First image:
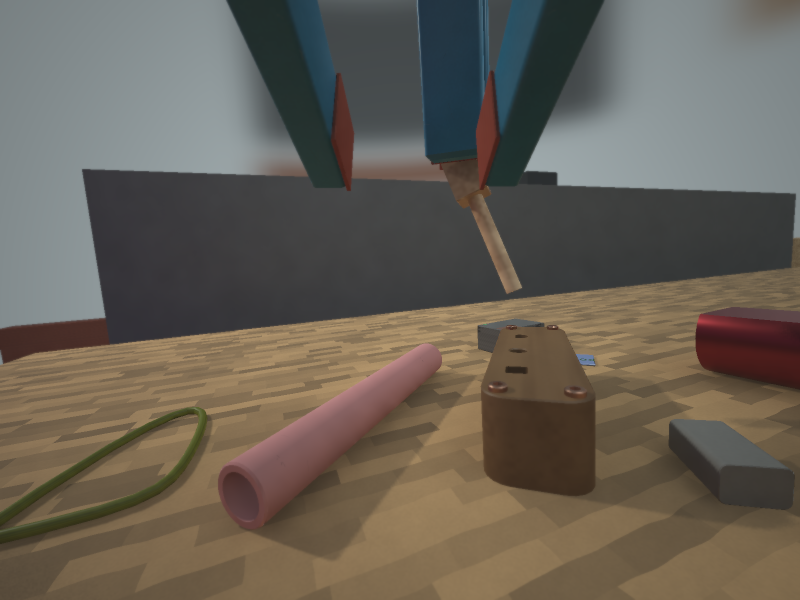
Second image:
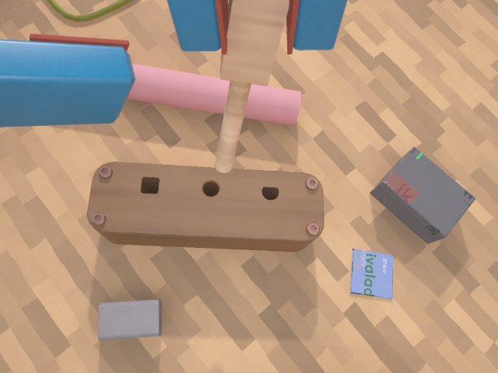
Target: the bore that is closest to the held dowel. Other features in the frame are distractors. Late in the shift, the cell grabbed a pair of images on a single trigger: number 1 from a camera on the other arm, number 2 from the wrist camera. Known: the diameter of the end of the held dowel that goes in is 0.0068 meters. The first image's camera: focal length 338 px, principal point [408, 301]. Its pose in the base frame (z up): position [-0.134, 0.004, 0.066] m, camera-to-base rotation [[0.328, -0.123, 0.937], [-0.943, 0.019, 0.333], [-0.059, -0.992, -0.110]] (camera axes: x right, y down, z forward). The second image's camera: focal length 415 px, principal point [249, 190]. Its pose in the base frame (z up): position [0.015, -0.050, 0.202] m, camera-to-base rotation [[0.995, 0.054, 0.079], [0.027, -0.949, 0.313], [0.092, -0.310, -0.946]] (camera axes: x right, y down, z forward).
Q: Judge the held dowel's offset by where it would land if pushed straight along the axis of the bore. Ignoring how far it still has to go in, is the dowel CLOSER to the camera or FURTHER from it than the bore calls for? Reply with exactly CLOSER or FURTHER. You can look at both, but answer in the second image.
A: FURTHER
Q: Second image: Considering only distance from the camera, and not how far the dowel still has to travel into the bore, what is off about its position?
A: It is too far from the camera
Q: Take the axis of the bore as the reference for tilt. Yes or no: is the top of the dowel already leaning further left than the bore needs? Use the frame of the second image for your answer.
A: no
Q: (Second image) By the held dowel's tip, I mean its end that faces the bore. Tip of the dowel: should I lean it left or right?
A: Right.
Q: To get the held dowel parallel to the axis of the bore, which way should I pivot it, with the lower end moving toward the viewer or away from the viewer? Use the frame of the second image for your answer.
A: away
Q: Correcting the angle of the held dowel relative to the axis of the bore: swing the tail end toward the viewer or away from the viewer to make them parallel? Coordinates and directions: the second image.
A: toward
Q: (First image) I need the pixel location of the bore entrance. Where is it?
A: [518, 350]
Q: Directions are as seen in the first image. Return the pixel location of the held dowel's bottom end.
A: [514, 290]
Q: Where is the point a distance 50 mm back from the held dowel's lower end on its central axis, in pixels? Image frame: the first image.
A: [470, 187]
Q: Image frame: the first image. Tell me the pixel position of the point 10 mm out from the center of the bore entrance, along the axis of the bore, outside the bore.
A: [517, 326]
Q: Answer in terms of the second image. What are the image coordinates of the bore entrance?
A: [210, 188]
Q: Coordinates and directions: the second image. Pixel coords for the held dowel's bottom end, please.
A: [223, 166]
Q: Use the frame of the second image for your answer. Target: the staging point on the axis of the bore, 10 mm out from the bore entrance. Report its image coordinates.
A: [211, 181]
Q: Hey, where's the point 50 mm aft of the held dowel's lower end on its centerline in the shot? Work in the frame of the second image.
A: [246, 53]
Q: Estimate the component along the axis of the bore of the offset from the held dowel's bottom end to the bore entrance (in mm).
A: 25 mm
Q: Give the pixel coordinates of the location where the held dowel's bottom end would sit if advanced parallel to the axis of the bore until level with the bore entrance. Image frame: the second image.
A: [221, 186]
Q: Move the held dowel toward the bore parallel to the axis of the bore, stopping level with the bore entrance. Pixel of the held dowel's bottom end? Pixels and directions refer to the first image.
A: [515, 347]
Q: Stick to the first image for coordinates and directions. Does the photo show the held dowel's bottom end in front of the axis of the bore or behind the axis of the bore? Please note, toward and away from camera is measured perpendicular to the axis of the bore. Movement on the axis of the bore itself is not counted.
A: behind
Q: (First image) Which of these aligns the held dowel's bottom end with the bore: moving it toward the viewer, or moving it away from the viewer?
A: toward
